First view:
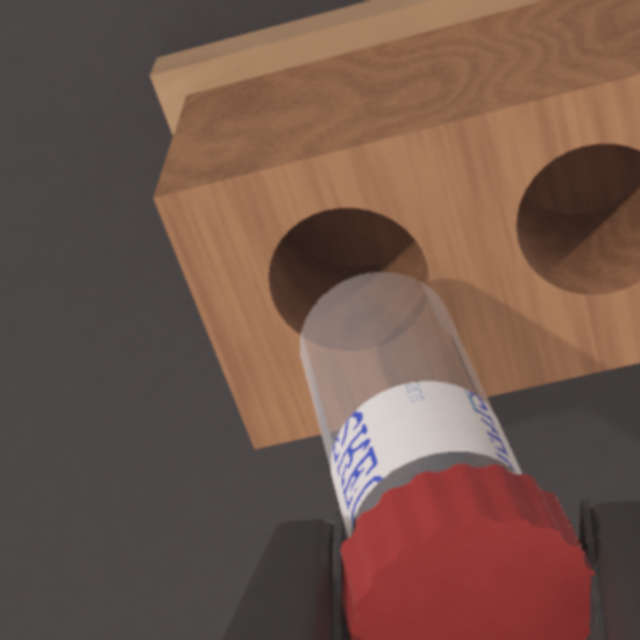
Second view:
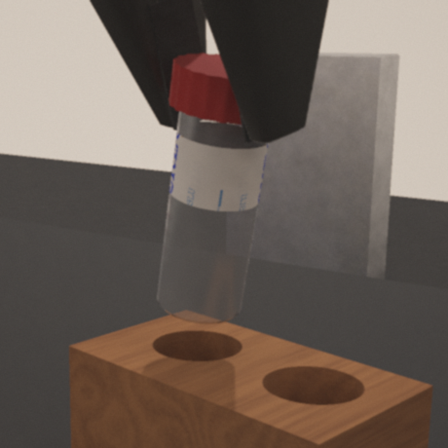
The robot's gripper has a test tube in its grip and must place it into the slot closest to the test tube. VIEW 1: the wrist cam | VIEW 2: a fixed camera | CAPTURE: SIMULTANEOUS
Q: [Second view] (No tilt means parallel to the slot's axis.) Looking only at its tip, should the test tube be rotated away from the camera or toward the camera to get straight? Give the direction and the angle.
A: Toward the camera, 9°
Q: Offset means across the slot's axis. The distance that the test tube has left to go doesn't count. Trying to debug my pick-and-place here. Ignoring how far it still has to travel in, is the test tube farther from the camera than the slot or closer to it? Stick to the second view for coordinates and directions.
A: Closer
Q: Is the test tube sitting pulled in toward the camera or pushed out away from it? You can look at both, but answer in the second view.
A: Pulled in toward the camera, 4.1 mm.
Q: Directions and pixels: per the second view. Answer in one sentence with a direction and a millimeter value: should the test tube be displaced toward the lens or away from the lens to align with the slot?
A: It should be displaced 4.1 mm away from the lens.
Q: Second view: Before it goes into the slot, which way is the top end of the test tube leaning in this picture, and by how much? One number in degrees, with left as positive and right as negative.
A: -6°
